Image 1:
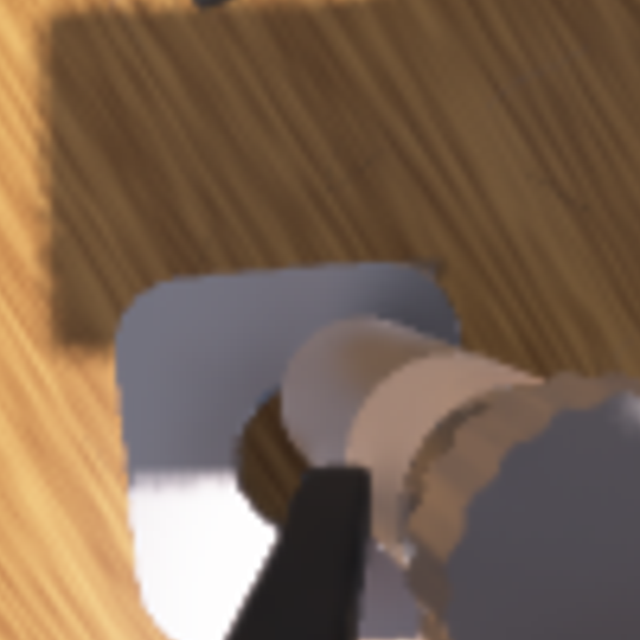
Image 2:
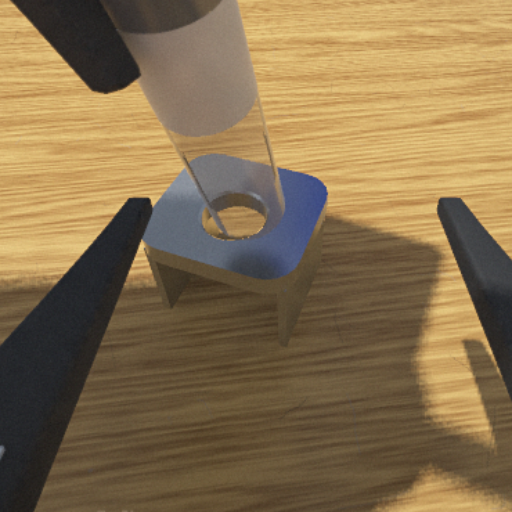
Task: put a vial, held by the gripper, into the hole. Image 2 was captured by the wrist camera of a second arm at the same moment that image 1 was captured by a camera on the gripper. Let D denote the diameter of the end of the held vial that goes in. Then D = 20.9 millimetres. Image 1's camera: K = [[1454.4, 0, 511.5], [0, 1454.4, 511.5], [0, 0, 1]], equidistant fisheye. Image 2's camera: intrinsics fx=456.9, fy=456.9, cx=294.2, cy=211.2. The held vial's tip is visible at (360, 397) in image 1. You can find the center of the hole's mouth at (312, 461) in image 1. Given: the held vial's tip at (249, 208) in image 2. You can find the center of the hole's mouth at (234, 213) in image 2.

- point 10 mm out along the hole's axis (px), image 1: (302, 475)
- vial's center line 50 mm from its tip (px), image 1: (459, 466)
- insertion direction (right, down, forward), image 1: [0.00, -0.22, 0.98]
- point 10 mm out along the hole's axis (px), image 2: (231, 191)
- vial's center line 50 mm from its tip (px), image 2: (201, 84)
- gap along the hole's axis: 14.6 mm
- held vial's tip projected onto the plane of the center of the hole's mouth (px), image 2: (252, 241)
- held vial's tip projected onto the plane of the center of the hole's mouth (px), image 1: (371, 382)
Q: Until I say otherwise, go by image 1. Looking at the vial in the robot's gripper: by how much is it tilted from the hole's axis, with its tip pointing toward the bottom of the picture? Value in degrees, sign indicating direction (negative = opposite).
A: 0
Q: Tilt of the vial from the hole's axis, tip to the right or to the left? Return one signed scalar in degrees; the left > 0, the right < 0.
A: +17
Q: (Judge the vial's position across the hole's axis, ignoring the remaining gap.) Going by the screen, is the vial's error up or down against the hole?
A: The error is up on the screen.
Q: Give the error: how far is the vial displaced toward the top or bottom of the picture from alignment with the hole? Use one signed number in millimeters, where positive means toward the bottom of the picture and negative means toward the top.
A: -11.1 mm
